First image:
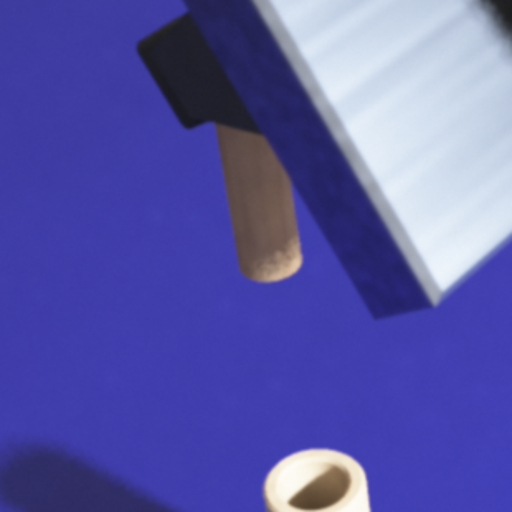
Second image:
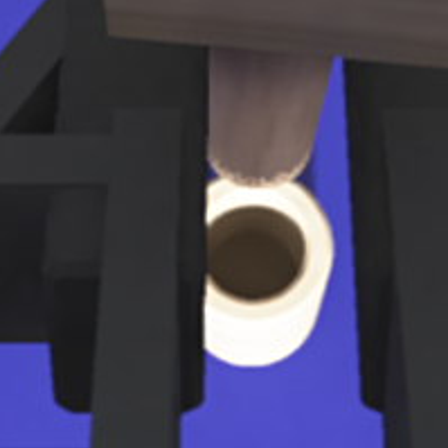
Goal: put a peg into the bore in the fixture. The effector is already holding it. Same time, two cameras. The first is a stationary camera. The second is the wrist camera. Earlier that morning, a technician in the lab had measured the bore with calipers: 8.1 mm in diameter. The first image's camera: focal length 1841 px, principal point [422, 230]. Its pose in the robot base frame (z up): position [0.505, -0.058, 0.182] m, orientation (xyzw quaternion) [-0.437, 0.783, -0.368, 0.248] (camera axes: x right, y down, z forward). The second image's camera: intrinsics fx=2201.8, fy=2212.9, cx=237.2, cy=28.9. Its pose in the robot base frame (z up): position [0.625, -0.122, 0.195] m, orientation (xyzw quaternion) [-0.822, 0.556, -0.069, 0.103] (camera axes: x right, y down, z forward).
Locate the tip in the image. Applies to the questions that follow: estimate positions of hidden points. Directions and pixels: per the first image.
[270, 262]
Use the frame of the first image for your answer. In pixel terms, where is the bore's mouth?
[313, 483]
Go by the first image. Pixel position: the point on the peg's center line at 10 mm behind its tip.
[257, 184]
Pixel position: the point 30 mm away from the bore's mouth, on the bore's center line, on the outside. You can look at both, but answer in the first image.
[285, 283]
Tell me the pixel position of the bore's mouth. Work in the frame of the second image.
[253, 246]
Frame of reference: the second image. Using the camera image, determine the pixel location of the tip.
[257, 136]
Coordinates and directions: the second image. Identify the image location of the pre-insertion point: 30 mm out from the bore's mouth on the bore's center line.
[256, 173]
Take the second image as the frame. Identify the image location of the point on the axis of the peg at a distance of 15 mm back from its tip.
[267, 72]
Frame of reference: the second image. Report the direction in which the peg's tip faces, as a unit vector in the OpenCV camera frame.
[-0.03, 0.28, 0.96]
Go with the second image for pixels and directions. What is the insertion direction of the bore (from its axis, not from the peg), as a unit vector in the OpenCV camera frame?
[0.00, 0.25, 0.97]
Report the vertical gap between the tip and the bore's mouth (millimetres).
32
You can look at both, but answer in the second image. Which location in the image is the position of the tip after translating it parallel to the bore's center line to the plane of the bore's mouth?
[254, 221]
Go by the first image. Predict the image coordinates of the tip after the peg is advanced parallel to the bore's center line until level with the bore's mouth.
[301, 476]
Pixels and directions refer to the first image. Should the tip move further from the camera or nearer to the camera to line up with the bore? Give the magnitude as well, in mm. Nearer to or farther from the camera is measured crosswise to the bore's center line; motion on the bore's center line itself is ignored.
1 mm nearer
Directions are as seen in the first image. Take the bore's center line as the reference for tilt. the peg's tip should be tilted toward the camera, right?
no
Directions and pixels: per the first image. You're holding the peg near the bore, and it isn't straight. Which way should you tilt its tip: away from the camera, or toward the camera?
away
